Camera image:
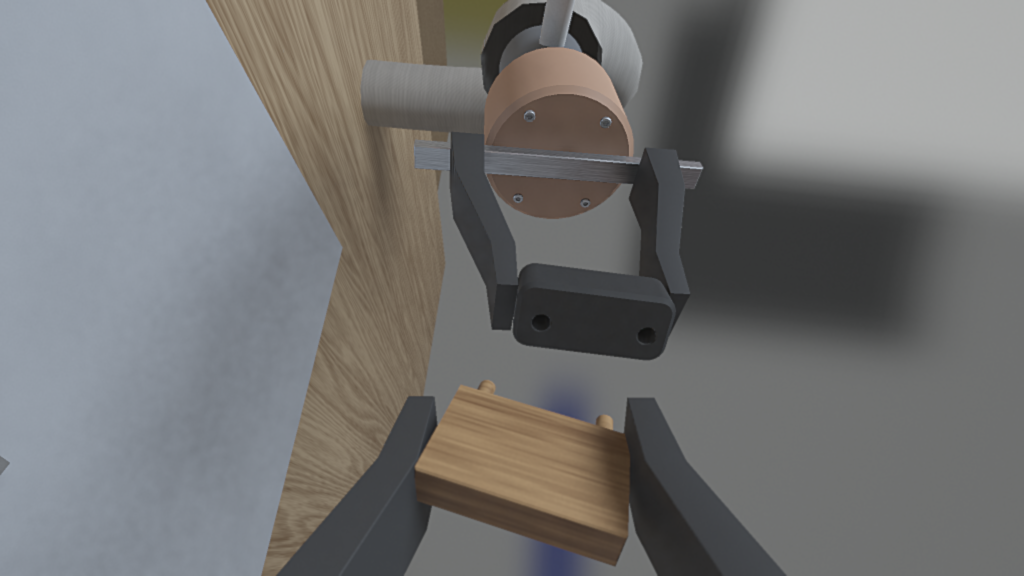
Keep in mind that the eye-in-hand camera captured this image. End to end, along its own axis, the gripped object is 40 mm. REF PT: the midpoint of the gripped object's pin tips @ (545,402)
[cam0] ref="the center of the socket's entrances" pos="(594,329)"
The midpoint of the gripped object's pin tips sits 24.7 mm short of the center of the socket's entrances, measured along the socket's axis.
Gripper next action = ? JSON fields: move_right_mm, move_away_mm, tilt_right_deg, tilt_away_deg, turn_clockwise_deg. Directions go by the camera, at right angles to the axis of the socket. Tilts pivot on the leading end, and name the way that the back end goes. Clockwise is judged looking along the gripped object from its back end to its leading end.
{"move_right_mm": 17.0, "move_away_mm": -6.8, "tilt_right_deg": 11, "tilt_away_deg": 4, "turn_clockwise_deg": -3}

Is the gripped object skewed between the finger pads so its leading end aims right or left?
Right

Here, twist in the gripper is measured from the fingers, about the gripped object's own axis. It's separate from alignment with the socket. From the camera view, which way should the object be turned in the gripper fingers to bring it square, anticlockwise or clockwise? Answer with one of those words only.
anticlockwise
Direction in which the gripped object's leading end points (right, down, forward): [0.22, -0.39, 0.89]
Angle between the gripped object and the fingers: 11°
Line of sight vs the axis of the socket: 31°
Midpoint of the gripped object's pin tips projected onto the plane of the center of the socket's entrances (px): (543,354)
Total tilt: 11°
